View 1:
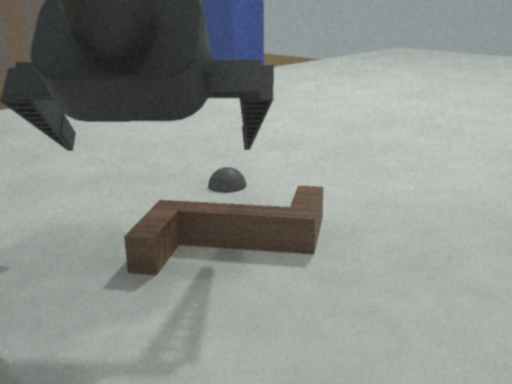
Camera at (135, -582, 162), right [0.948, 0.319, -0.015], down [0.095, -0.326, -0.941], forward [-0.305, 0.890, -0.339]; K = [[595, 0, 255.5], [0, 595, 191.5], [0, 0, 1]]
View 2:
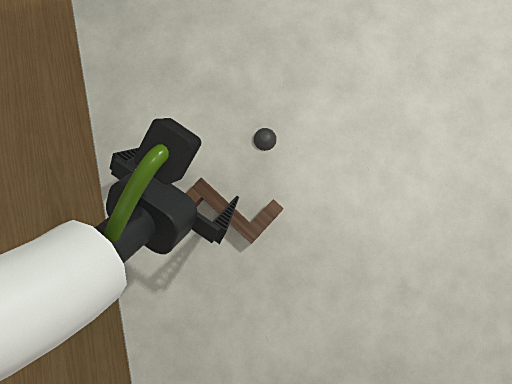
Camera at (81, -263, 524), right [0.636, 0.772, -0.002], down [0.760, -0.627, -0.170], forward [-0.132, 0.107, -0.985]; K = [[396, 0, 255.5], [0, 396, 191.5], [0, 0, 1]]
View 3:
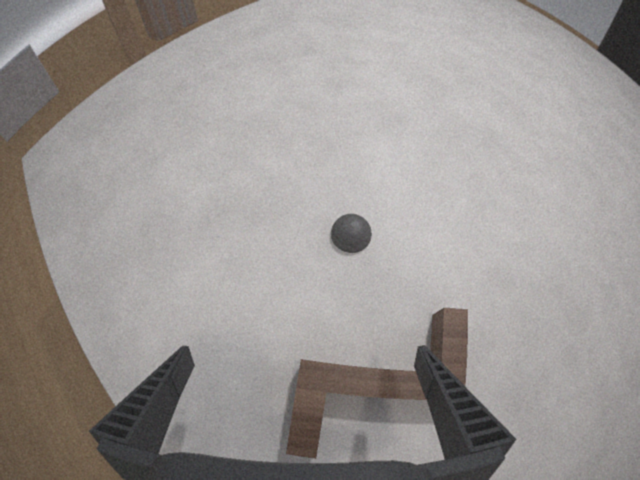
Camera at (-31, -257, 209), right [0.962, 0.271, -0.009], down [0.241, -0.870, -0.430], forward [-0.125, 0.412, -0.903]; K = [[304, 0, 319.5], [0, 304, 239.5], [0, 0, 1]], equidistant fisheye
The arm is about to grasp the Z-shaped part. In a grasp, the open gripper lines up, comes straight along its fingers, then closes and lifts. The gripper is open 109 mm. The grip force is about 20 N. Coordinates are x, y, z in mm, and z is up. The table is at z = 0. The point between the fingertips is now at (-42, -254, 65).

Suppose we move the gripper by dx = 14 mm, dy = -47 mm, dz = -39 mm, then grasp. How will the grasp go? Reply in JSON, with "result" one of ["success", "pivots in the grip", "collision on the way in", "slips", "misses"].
{"result": "success"}

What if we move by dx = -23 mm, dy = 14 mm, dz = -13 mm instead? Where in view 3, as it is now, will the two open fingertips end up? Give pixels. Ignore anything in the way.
(175, 320) and (372, 322)

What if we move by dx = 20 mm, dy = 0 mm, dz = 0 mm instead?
(228, 371) and (452, 363)
